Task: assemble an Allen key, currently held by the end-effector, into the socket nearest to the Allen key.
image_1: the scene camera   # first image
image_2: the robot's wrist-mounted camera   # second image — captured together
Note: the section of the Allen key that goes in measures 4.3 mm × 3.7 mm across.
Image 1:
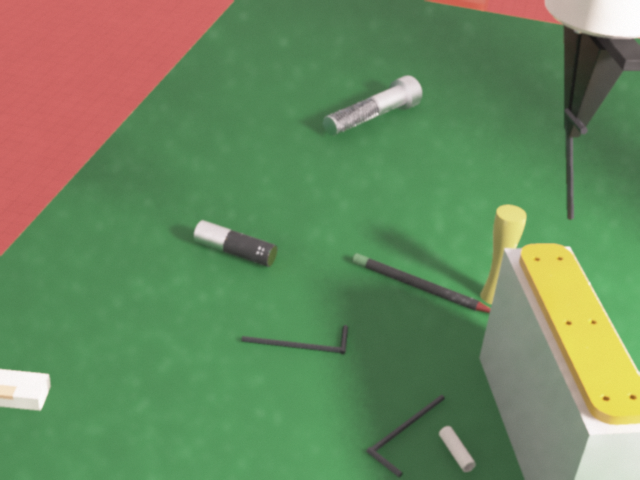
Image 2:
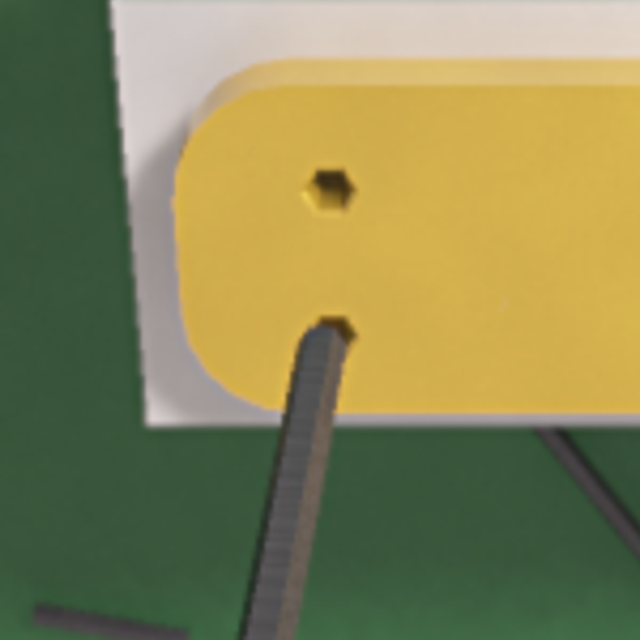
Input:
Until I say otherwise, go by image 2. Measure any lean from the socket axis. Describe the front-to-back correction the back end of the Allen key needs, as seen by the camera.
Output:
Leaning toward the camera
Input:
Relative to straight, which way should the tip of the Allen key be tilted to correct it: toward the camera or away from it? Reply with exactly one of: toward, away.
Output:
away
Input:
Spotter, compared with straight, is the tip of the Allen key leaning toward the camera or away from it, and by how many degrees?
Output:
Toward the camera, 12°
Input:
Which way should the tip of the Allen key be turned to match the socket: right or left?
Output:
Left
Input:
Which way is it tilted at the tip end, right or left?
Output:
right
